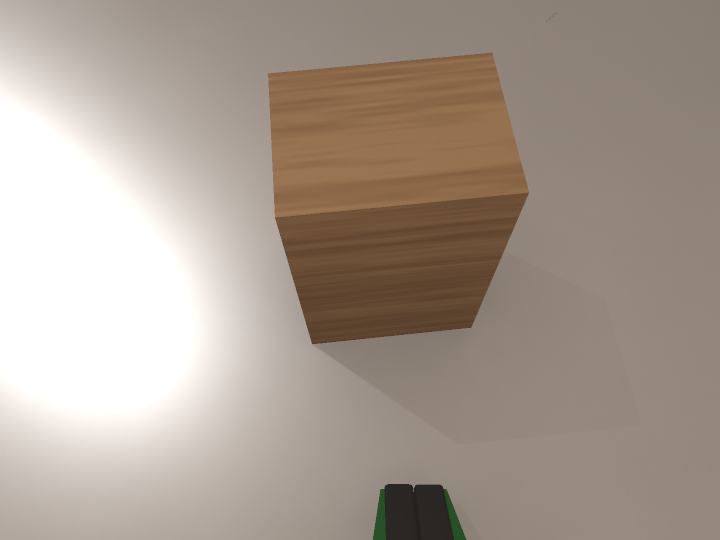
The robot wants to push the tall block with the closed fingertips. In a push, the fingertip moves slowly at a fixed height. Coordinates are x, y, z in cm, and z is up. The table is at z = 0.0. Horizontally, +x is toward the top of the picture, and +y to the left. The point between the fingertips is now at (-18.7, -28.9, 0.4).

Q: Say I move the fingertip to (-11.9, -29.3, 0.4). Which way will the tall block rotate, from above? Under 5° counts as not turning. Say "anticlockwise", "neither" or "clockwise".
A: anticlockwise

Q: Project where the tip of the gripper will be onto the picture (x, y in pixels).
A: (419, 256)

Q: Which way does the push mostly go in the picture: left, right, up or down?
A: up

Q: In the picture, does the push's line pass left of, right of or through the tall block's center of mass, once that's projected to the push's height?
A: Right of it

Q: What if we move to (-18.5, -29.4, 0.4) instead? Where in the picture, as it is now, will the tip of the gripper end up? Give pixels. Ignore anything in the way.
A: (435, 499)

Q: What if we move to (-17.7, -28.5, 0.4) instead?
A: (393, 466)

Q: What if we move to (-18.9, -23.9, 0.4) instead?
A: (203, 520)
